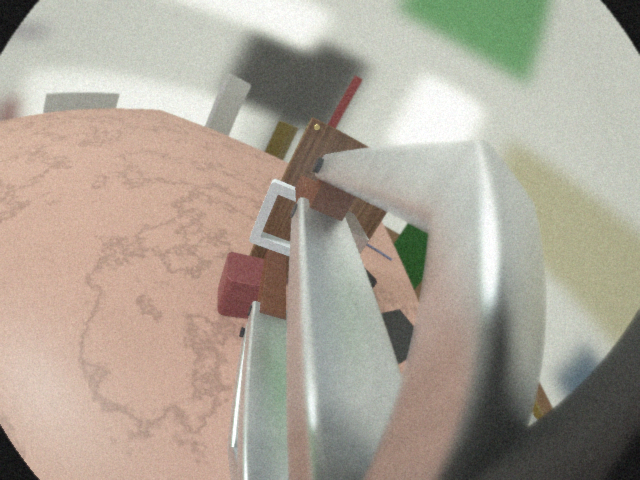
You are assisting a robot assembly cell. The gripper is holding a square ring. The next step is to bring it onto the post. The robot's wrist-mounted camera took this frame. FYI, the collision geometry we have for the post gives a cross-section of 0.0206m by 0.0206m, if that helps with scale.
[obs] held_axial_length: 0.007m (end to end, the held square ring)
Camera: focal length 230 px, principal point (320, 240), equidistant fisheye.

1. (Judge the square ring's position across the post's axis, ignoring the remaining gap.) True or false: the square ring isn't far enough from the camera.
True
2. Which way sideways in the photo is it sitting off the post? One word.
left
